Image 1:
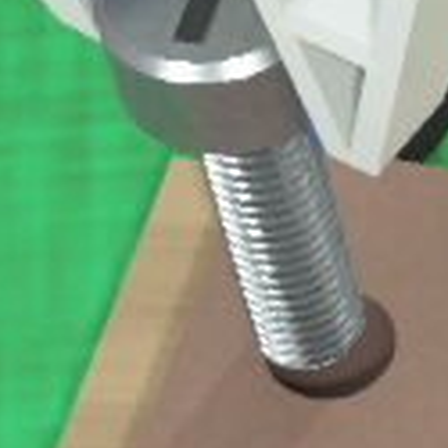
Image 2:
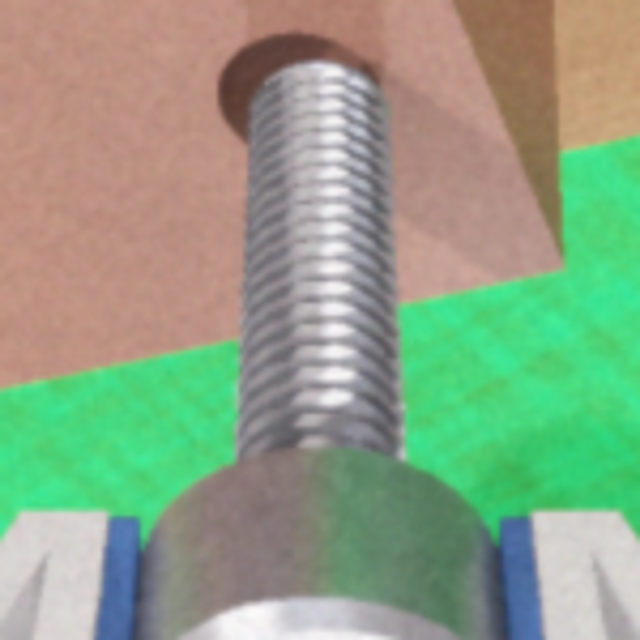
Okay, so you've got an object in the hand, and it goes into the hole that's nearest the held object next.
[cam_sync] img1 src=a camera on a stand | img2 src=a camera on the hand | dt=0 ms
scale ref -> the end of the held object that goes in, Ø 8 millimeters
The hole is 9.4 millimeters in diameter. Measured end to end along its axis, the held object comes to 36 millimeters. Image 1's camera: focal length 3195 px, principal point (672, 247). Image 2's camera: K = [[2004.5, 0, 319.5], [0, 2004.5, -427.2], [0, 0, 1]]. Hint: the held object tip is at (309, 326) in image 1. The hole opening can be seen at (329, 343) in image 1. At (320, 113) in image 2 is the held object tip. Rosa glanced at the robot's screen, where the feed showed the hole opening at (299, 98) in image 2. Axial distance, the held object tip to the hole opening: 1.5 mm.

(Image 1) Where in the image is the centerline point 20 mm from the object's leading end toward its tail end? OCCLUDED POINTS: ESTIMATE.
(259, 146)
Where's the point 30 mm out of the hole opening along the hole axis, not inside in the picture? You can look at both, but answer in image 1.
(286, 77)
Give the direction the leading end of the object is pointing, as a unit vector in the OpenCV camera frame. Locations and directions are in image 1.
[0.07, 0.60, 0.80]
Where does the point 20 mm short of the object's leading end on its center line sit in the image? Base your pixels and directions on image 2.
(320, 407)
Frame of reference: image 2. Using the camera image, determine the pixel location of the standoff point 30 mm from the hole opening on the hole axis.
(240, 577)
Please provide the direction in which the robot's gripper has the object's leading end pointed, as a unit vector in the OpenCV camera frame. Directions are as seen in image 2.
[0.00, -0.44, 0.90]
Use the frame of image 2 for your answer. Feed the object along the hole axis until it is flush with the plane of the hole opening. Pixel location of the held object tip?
(322, 94)
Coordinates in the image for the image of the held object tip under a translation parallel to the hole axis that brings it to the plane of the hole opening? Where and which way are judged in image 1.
(311, 338)
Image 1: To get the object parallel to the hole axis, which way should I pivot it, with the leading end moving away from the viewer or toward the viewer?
Away
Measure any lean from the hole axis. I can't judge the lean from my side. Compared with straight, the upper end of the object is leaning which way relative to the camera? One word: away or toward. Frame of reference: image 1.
away
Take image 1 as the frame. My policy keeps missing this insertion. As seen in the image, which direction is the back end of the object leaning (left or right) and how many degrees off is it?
Left, 4 degrees
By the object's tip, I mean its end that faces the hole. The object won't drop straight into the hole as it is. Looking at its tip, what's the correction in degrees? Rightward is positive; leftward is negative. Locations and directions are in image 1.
-4°
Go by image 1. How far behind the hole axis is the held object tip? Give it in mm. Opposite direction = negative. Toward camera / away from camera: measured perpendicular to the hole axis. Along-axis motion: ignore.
0.6
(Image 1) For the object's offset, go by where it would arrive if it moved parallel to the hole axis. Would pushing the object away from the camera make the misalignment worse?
Yes
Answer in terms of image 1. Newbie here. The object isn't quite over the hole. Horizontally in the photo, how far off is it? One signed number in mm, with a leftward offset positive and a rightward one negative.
+1.2 mm
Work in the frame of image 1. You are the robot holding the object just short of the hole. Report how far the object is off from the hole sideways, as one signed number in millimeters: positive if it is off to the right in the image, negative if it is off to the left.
-1.2 mm
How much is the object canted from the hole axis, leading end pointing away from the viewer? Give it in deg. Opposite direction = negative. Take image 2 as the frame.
1
